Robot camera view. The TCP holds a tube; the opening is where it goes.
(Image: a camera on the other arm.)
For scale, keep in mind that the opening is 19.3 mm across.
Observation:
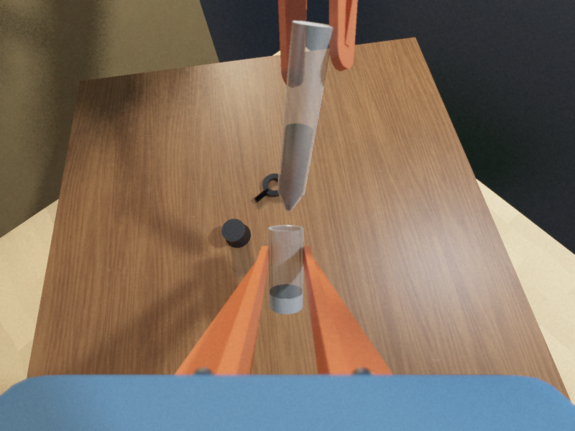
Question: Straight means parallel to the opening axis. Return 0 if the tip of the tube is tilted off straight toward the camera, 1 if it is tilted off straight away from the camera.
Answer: 1
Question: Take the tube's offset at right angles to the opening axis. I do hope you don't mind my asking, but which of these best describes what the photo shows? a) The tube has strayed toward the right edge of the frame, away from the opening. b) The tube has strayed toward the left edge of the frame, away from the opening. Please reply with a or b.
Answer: a
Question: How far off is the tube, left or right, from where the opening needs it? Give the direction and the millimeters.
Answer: 1.7 mm right
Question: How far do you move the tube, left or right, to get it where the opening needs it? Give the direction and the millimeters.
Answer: 1.7 mm left
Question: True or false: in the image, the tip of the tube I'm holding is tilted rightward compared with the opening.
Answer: False
